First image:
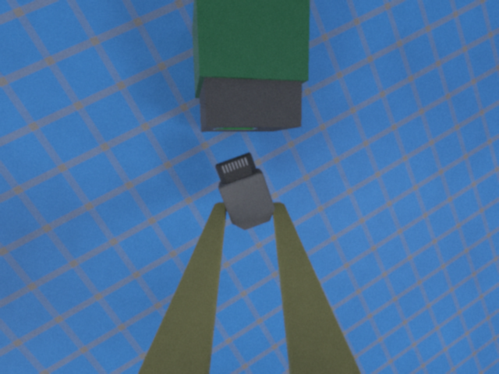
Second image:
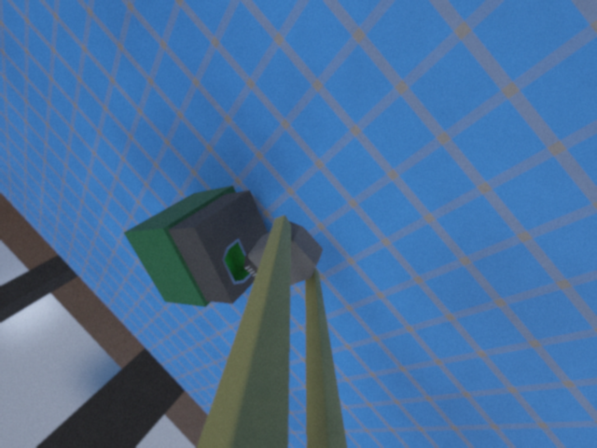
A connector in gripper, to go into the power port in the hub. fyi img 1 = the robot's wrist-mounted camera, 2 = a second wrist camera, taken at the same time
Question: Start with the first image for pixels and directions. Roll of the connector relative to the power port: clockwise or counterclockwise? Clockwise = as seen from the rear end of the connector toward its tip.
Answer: Counterclockwise

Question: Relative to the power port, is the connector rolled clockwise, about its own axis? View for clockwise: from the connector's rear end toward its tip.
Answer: No

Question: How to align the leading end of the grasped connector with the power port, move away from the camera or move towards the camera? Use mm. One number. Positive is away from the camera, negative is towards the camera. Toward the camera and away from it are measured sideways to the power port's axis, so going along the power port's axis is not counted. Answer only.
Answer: 1

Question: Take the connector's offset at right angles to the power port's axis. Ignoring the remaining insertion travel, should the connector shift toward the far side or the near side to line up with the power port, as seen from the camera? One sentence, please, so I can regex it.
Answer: It should shift toward the far side.

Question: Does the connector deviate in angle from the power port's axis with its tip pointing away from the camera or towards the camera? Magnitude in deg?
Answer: Towards, 5 degrees

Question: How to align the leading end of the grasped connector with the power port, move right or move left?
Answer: Right

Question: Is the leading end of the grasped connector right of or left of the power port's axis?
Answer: Left

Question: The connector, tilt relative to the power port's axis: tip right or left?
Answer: Left

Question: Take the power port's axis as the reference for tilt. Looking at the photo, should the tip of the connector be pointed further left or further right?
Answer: It should be pointed further right.
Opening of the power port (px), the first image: (235, 128)
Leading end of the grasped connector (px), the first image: (232, 159)
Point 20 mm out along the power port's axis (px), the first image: (236, 170)
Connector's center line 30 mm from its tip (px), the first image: (253, 214)
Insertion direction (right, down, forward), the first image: [-0.01, -0.99, -0.15]
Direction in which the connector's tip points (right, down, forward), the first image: [-0.33, -0.91, -0.24]
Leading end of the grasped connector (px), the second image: (259, 268)
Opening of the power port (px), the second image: (237, 263)
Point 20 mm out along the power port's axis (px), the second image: (267, 263)
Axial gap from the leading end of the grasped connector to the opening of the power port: 15 mm
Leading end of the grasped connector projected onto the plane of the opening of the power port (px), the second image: (237, 267)
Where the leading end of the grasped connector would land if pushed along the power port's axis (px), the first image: (232, 128)

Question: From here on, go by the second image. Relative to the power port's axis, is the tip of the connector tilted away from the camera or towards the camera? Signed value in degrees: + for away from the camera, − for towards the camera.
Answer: 10

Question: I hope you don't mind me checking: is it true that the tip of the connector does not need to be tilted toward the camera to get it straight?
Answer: No

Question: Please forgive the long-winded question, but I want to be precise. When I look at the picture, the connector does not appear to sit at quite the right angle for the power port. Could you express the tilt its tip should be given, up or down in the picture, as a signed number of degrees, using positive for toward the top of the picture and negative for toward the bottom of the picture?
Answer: +16°

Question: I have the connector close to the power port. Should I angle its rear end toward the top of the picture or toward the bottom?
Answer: Bottom
